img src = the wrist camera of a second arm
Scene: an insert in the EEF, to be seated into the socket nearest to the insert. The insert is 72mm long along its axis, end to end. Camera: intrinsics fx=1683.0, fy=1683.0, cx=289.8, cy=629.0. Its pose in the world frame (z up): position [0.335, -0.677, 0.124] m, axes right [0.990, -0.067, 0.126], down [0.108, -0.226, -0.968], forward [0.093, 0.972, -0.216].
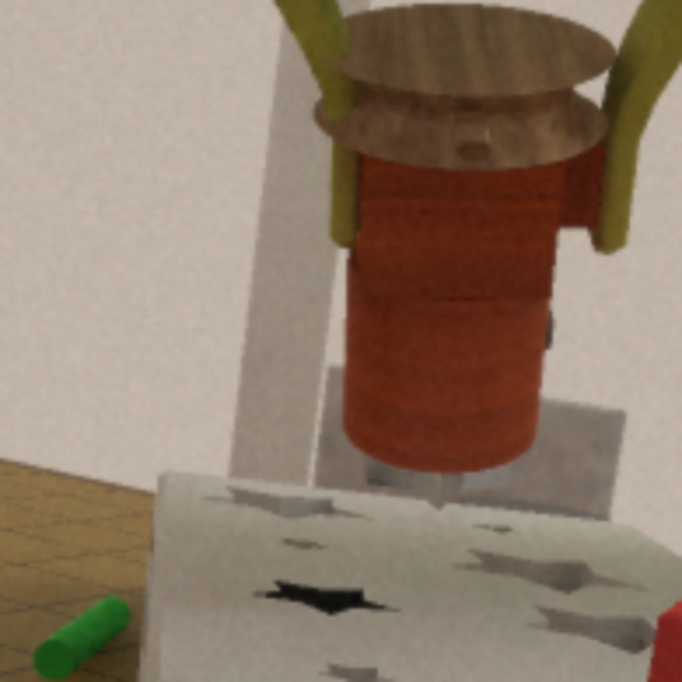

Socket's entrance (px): (323, 597)
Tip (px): (435, 474)
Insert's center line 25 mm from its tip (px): (444, 339)
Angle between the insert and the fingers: 0°
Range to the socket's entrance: 29.0 cm
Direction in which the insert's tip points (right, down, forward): [-0.01, 0.82, 0.57]
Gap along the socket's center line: 23.3 mm
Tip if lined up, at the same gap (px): (341, 464)
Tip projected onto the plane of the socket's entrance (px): (416, 607)

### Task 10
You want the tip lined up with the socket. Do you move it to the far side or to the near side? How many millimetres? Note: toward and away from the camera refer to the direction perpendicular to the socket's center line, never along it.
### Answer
Hard to tell from this view: probably between 10.0 mm to the near side and 3.0 mm to the far side. A closer look or another angle would help.

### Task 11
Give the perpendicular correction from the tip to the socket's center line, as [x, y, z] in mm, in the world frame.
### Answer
[-16.4, -0.6, 0.0]

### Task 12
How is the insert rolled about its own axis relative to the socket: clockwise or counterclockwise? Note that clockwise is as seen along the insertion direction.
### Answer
Clockwise

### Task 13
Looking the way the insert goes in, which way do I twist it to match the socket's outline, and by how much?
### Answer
Counterclockwise, 4°

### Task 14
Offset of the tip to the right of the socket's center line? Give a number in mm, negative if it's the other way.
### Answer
16.1

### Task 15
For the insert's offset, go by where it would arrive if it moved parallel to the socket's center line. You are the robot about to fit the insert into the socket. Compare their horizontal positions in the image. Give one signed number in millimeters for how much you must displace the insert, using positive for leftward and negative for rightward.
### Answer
+16.1 mm

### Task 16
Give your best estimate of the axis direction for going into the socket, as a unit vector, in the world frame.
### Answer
[0.00, 0.00, -1.00]

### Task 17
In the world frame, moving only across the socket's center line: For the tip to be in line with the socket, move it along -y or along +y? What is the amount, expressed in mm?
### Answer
Can't tell exactly from this view: probably between 8.0 mm -y and 4.0 mm +y. I'd look again from closer, or from another side.

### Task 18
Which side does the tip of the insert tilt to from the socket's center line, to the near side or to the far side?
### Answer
Far side

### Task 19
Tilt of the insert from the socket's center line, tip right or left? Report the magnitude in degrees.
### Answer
5° right

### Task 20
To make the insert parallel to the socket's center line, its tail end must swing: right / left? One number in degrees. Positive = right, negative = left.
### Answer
5

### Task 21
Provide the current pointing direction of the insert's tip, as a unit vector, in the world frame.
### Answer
[0.13, 0.36, -0.92]
